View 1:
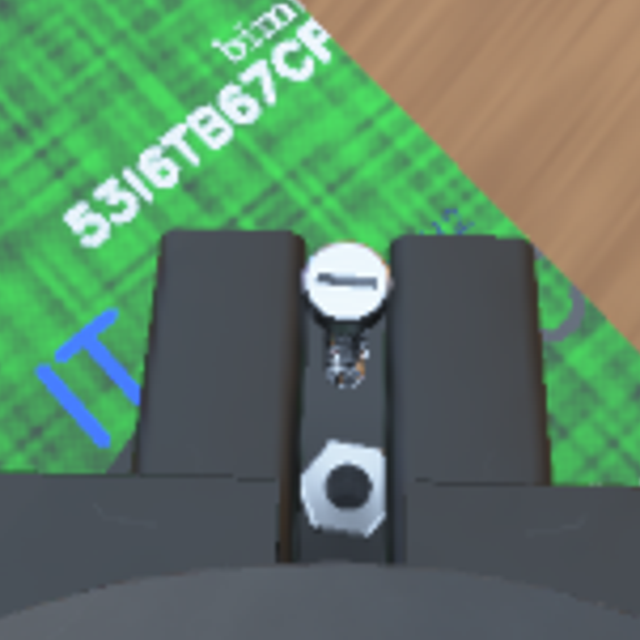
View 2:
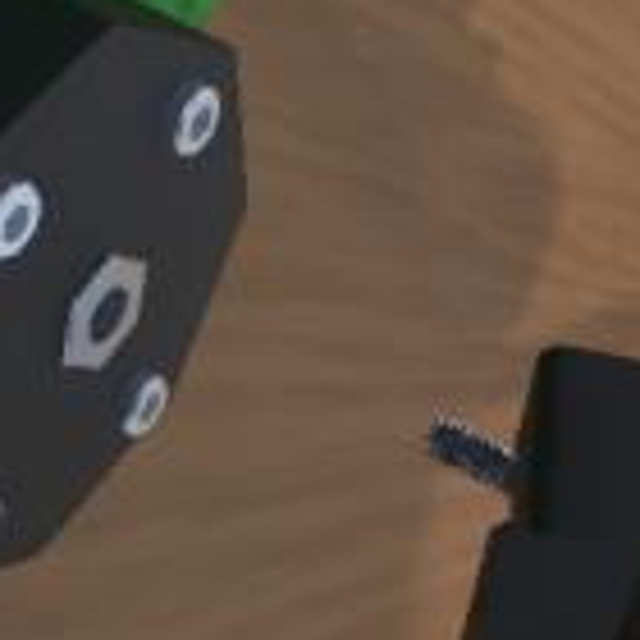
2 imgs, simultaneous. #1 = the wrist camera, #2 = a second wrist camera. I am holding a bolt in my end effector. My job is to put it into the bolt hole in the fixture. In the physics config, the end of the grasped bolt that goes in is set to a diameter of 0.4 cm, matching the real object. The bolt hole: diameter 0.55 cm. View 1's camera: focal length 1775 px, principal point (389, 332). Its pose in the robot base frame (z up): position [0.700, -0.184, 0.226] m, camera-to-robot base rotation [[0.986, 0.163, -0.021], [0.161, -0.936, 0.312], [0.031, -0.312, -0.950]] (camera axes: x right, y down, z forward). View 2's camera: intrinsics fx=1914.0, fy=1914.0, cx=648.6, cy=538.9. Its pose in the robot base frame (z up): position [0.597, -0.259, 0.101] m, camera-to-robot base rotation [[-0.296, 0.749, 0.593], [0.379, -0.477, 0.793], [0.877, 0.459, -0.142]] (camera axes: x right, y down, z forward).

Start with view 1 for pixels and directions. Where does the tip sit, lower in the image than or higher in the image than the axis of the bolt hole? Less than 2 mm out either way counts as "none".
Higher
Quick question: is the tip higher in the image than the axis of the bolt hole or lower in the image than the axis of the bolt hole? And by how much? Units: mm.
Higher, 4.8 mm
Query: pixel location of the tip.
(344, 370)
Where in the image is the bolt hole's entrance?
(348, 487)
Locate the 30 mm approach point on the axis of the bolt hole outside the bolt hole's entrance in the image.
(350, 416)
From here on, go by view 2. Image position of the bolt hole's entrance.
(108, 315)
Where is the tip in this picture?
(434, 435)
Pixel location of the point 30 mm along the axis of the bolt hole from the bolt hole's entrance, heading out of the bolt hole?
(408, 474)
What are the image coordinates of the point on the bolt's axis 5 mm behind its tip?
(485, 461)
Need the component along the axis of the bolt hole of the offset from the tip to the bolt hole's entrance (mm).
29.7 mm
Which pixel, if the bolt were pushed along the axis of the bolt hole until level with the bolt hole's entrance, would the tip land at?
(142, 281)
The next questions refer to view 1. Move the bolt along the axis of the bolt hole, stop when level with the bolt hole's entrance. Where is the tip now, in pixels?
(343, 445)
